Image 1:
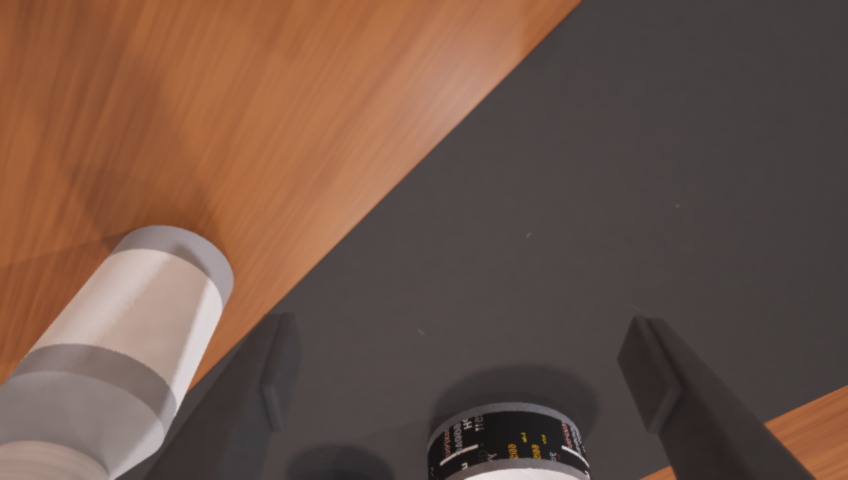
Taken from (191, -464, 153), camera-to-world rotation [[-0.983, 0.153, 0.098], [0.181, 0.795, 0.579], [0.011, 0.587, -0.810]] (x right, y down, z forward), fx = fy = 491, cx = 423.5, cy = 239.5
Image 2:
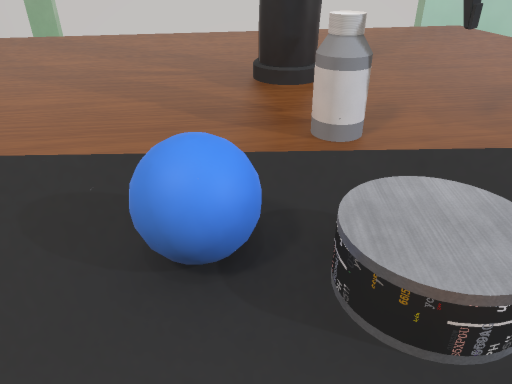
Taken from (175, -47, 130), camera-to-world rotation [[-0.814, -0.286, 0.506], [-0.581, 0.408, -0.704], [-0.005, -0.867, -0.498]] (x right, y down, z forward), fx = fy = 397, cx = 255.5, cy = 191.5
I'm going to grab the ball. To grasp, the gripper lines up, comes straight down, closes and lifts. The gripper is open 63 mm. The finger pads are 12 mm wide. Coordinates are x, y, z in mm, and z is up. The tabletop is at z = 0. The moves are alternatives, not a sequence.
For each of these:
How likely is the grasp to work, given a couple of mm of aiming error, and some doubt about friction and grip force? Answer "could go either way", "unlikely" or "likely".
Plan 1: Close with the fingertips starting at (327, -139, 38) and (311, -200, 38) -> could go either way
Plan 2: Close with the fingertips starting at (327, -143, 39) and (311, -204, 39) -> unlikely
